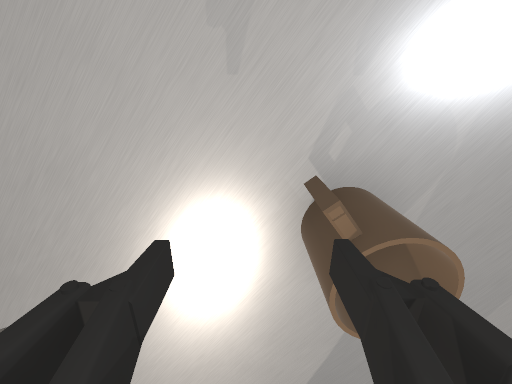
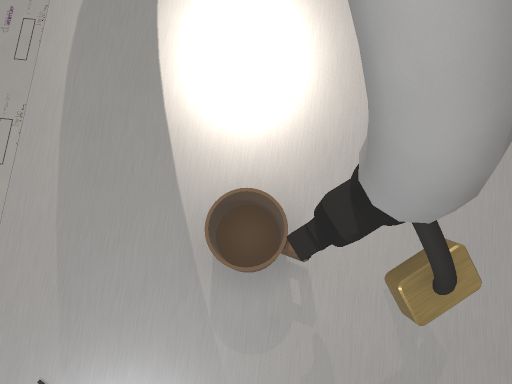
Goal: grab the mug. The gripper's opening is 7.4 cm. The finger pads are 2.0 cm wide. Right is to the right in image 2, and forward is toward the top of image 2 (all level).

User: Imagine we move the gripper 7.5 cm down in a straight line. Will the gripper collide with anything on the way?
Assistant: Yes.
